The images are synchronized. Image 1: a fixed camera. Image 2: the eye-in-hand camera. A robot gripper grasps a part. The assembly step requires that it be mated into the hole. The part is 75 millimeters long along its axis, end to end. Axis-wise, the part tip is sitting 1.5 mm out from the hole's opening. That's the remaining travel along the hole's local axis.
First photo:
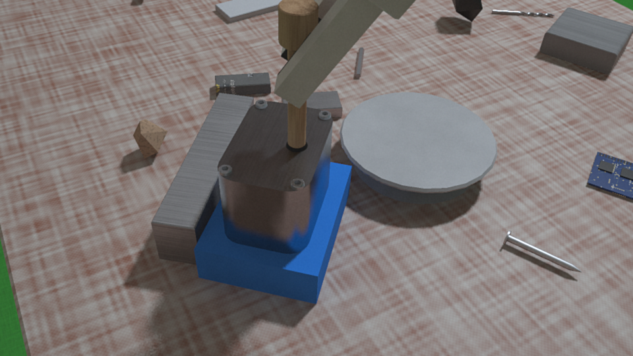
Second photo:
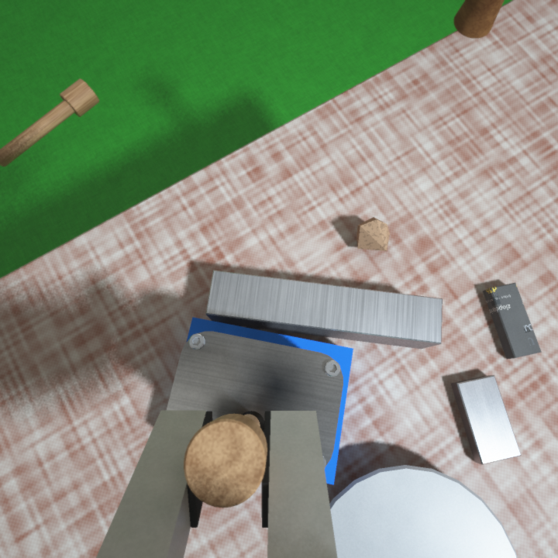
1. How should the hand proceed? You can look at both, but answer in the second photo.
Shift the part 0.9 mm to the right. Then guide it straight in.
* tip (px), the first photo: (296, 144)
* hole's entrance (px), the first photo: (296, 145)
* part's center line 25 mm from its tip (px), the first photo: (297, 103)
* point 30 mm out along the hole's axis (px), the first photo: (297, 96)
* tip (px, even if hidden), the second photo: (248, 426)
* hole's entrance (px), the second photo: (251, 425)
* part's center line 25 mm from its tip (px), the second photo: (243, 433)
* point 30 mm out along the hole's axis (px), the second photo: (245, 435)
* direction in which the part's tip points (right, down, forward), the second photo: [-0.01, 0.26, 0.97]
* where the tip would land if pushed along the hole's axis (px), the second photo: (248, 425)
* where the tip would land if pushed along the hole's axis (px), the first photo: (296, 146)
